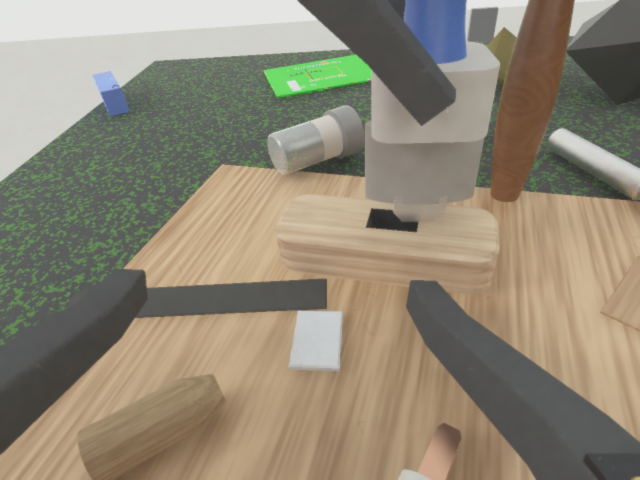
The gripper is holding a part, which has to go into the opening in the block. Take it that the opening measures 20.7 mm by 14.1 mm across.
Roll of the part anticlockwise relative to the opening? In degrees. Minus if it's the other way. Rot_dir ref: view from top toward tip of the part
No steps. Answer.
10
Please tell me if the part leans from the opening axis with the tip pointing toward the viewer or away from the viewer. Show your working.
If it were straight, the part would be seen about 54° from end-on
It's seen about 56° from end-on
Its top leans 56 - 54 = 2° away from the viewer, so its tip points toward the viewer
=> toward
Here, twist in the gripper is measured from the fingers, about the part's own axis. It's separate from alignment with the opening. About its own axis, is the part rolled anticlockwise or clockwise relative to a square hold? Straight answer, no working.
anticlockwise
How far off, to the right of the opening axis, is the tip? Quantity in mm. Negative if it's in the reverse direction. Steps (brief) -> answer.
Tip at (416,215), opening at (393,219)
Gap along the axis ≈ 1.3 mm
Pushed straight in, it lands at (416,218)
Its miss has a component of 23.3 px to the right
Scale that way ≈ 2.46 px/mm
Offset = 23.3 / 2.46 = 9.5 mm
=> 9.5
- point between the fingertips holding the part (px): (442,79)
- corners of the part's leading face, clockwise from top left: (400,210), (431,209), (433,221), (401,221)
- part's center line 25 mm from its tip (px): (421,160)
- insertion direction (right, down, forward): [0.08, 0.76, 0.65]
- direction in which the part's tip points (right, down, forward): [0.07, 0.78, 0.62]
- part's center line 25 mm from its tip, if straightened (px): (421,161)
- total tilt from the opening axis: 2 degrees
